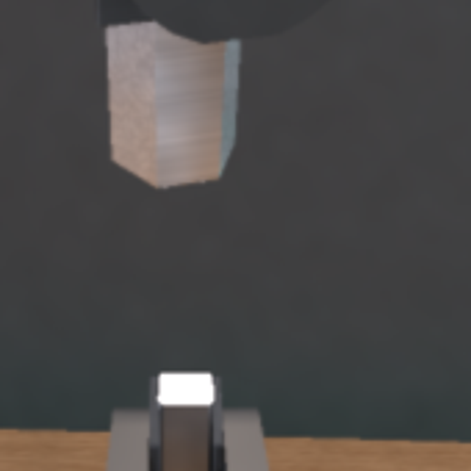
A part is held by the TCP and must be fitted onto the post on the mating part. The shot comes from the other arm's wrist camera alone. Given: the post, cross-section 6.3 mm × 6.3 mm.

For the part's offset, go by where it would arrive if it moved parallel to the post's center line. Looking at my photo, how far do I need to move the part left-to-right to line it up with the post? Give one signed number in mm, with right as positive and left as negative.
+1.6 mm
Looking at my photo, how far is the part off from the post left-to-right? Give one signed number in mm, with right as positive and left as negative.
-1.6 mm
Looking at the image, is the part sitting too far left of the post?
Yes
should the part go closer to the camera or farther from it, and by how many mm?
farther from the camera, 3.3 mm
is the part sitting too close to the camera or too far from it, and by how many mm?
too close to the camera, 3.3 mm
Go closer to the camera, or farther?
Farther.
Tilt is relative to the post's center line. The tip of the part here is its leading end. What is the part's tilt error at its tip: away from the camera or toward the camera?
The tip is off by 13° away from the camera.
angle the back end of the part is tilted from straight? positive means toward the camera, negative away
+13°
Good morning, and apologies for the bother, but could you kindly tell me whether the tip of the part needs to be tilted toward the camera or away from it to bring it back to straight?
Toward
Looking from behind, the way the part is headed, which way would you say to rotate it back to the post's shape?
Clockwise.
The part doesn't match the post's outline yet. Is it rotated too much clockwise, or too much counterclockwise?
It's rotated too much counterclockwise.
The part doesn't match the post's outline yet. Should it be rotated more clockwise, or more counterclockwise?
It should be rotated more clockwise.
